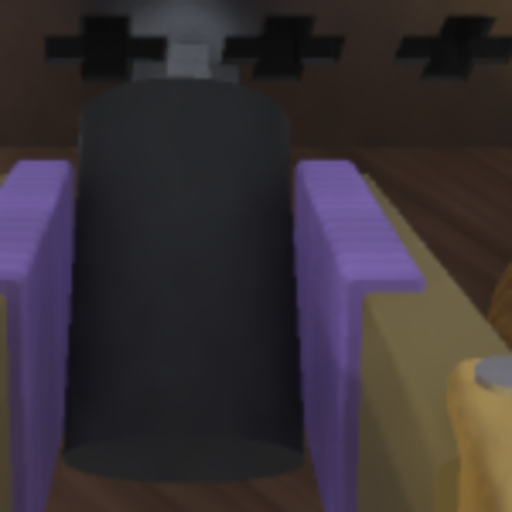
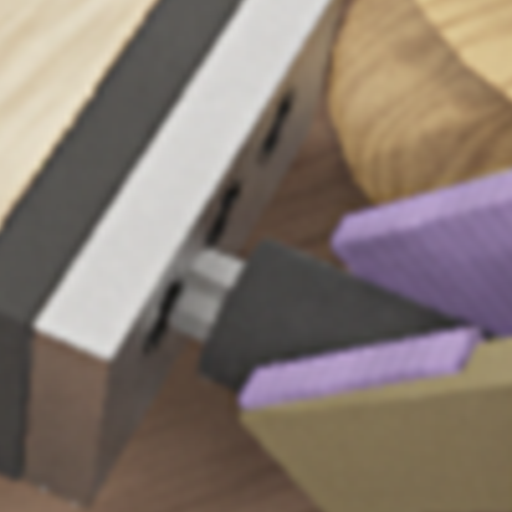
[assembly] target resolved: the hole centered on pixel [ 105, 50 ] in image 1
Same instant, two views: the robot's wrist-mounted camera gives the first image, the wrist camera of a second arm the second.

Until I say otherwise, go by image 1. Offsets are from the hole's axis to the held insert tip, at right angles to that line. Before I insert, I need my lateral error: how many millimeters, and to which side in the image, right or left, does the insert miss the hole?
9.3 mm, right
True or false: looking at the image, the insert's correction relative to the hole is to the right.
False
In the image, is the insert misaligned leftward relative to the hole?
No
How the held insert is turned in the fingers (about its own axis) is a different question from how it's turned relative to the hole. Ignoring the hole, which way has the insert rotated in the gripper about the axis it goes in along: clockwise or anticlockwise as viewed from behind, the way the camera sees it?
clockwise
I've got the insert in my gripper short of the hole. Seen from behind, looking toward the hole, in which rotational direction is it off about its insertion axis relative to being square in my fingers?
Clockwise
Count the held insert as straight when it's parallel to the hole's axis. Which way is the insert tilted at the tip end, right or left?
Right
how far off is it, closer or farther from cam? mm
farther, 4.4 mm
